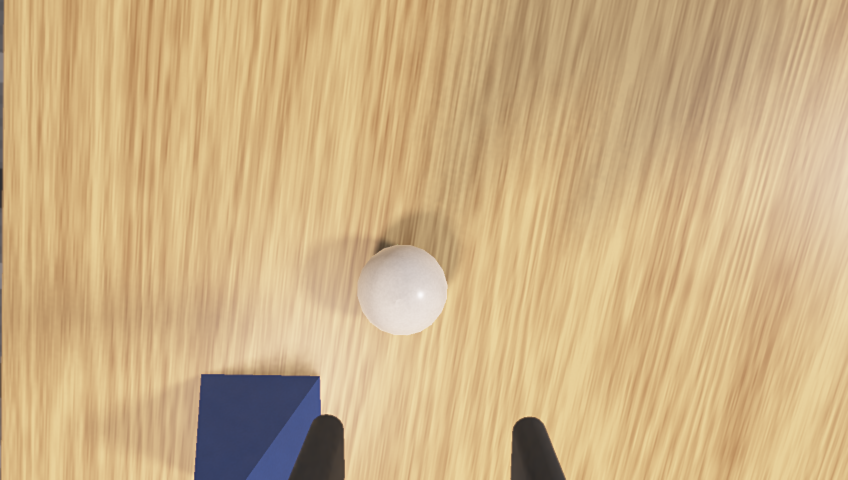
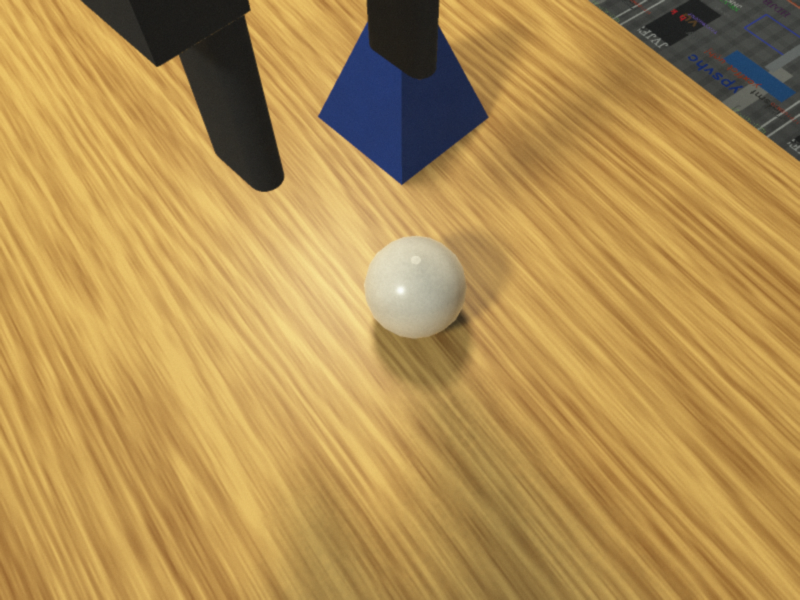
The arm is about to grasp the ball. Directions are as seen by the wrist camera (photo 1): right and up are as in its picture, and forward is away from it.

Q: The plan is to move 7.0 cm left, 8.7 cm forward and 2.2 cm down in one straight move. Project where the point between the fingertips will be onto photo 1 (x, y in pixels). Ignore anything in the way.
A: (250, 419)

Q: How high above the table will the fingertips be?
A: 0.6 cm

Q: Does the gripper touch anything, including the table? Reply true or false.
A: true
